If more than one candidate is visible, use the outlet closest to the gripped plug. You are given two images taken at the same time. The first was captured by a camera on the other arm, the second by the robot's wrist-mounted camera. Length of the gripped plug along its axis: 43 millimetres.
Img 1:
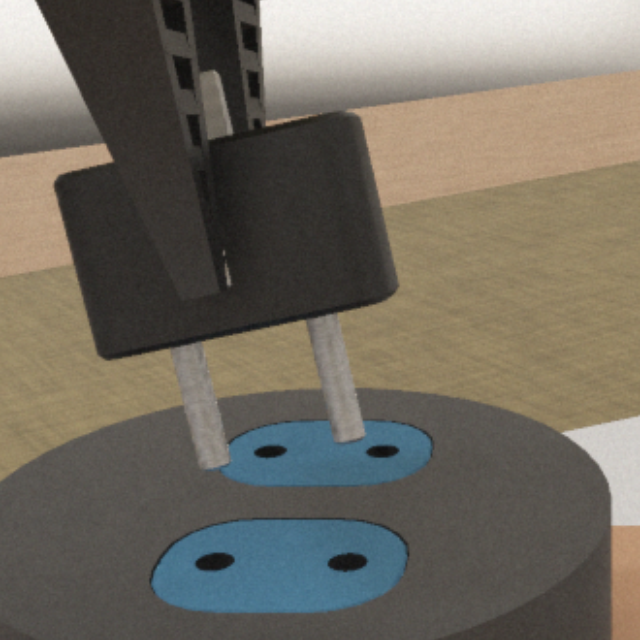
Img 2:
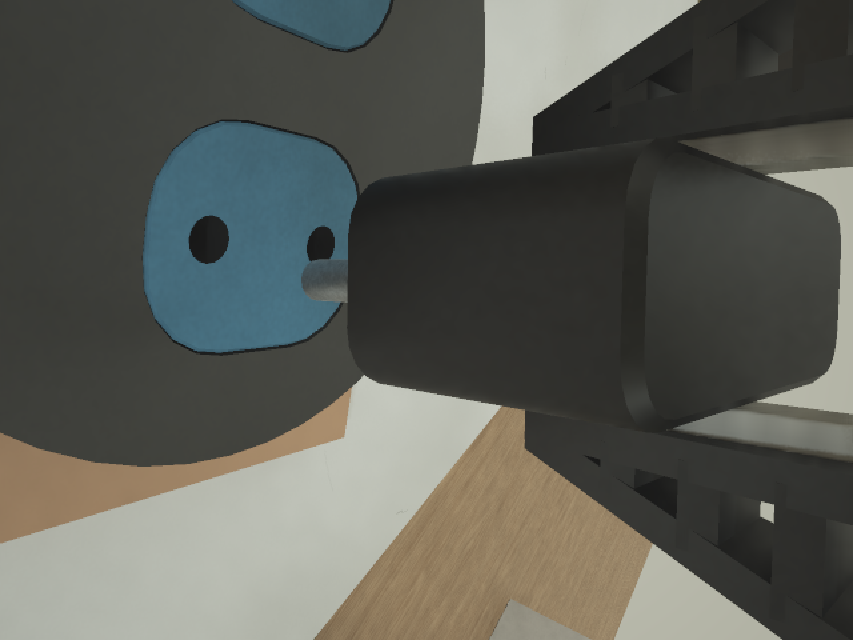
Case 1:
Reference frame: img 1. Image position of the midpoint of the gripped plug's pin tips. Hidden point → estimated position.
[283, 454]
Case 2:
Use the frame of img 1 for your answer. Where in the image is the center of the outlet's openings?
[281, 562]
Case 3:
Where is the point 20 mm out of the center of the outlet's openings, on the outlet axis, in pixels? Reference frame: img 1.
[269, 430]
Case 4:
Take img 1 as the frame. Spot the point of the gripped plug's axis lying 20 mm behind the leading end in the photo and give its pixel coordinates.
[248, 311]
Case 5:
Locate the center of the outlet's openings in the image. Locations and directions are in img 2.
[270, 243]
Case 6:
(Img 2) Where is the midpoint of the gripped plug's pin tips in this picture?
[381, 281]
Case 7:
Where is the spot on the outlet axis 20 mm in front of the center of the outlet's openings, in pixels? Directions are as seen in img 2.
[394, 272]
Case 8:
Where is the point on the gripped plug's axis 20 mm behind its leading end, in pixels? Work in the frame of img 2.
[519, 284]
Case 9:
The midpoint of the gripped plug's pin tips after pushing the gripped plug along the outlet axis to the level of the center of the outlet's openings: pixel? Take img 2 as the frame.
[279, 255]
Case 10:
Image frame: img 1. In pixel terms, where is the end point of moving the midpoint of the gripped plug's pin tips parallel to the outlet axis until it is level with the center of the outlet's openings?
[292, 567]
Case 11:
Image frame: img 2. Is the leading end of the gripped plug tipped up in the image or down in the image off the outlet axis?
Down
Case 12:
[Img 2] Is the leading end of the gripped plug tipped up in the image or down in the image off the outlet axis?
Down
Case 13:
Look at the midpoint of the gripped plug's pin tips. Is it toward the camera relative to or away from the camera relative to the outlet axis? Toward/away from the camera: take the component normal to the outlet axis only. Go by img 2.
Away
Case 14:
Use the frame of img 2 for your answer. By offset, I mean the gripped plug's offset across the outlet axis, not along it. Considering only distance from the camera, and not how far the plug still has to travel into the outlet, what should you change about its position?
Move it closer to the camera
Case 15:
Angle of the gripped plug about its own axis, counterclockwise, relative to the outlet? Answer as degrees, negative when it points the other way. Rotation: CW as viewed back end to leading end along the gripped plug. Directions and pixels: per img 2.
0
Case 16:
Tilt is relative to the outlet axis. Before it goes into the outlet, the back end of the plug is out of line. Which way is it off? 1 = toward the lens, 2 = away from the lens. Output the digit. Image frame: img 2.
1
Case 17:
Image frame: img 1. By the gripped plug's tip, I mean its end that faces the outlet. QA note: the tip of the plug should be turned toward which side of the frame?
Left
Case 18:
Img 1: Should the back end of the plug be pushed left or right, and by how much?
Right, 9°
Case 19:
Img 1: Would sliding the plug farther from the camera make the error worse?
No
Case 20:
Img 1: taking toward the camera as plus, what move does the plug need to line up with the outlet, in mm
-2.0 mm
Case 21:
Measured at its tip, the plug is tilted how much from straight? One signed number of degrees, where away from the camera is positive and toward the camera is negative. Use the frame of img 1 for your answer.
-13°
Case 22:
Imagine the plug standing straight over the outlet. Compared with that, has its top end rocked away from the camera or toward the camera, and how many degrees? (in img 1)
Away from the camera, 13 degrees.
